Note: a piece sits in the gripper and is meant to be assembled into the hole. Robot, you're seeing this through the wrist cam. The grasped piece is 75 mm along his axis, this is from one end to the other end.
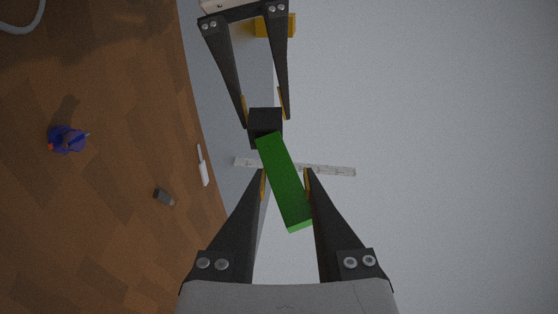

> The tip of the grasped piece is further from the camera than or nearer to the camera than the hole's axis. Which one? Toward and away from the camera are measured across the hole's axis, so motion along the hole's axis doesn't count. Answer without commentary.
nearer

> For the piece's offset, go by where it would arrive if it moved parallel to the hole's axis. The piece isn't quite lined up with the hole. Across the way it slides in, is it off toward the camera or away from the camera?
toward

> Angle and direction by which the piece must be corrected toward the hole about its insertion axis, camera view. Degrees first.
7° clockwise

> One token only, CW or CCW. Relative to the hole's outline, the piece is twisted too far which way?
CCW

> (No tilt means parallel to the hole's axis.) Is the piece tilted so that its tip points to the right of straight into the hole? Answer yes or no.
no

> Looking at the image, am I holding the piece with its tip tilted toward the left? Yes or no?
Yes

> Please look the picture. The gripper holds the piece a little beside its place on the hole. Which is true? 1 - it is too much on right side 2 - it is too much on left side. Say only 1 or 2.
1

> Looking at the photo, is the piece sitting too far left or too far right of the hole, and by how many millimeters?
Too far right, 2.8 mm
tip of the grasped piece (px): x=268, y=142
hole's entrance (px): x=265, y=139
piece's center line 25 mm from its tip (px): x=278, y=166
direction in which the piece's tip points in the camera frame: [-0.33, -0.81, 0.49]
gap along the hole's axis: 4.9 mm
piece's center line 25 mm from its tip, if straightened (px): x=267, y=168
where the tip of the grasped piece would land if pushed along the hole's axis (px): x=269, y=137
